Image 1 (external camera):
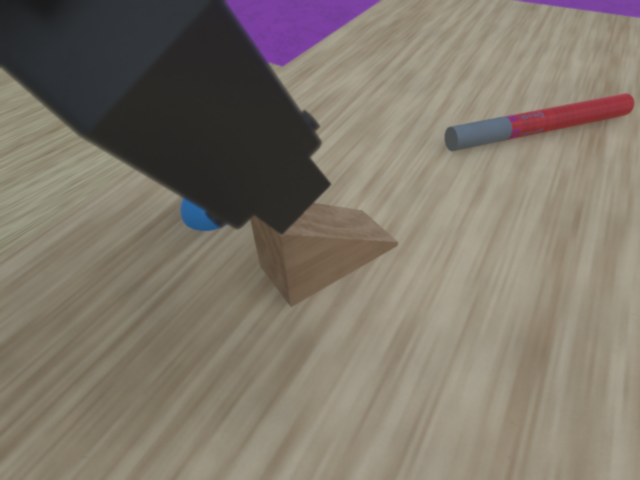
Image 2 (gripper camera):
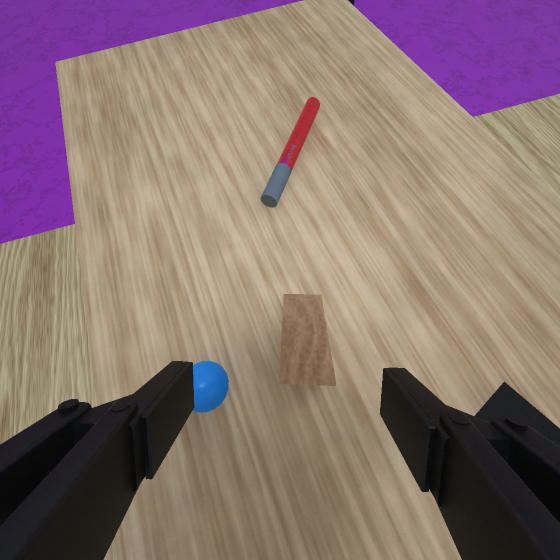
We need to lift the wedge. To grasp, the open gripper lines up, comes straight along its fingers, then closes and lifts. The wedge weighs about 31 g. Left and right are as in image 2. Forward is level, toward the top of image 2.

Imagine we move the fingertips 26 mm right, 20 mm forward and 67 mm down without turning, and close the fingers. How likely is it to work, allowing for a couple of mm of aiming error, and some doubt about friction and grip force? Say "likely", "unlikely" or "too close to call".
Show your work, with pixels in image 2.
Open fingertips: (266, 353) and (380, 356)
Their height above the table: 12 mm
Way in: clear.
The fingers overlap it by 41 mm from their tips.
Width at the pads: 29 mm
Once gripped, the pads press on it head-on.
Weight: about 31 g
Center of mass: (303, 347)
The pads can hold that.
Answer: likely

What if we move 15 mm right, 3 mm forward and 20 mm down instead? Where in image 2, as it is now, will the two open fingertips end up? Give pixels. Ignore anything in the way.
(237, 377) and (396, 383)

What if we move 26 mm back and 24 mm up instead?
(155, 480) and (424, 493)
